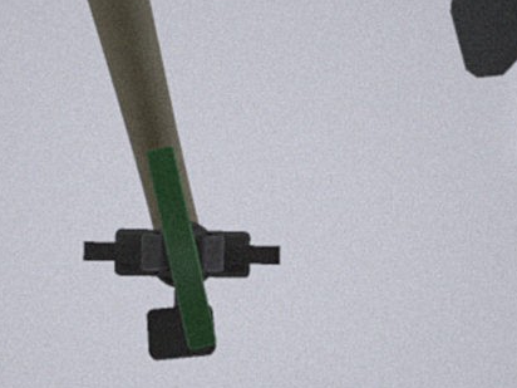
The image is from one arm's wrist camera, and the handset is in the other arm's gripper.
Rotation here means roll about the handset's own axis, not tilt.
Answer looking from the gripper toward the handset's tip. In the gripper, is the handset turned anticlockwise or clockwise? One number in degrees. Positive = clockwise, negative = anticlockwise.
13.9
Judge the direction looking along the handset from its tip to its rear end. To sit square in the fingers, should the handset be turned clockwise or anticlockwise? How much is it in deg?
Clockwise, 13.9 deg
